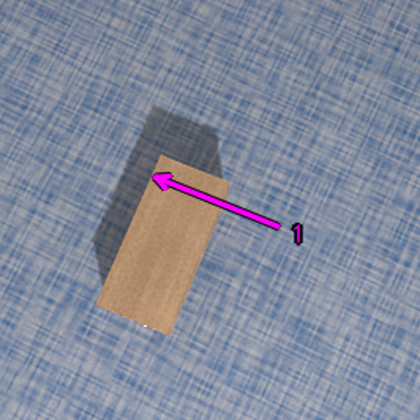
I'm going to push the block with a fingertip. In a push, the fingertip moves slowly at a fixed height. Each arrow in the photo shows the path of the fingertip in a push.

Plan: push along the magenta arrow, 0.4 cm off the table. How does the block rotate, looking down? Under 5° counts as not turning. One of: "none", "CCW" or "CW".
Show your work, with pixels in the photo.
The push goes from (277, 226) to (155, 177).
In the photo, it goes mostly left.
The center of mass is at (165, 249).
The push's line passes above the center of mass.
Pushing left, above the center of mass, turns it counterclockwise.
Answer: CCW
